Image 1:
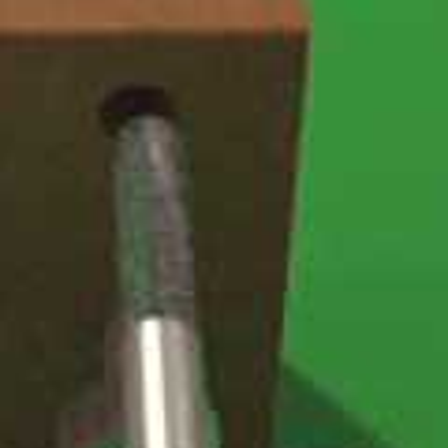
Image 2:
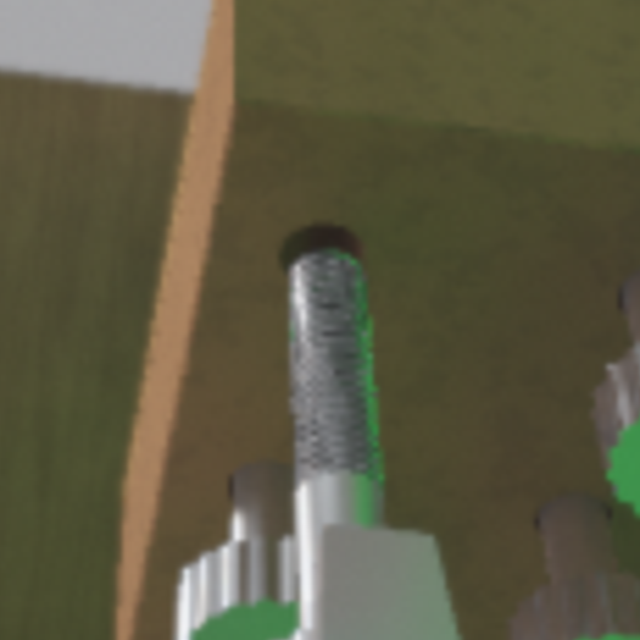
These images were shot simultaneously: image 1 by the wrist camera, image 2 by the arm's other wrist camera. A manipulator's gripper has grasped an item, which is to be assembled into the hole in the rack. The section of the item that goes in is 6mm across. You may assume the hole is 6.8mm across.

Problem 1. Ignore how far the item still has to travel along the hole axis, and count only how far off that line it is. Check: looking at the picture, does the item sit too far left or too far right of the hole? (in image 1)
Too far right

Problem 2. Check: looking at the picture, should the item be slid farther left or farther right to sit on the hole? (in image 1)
Farther left
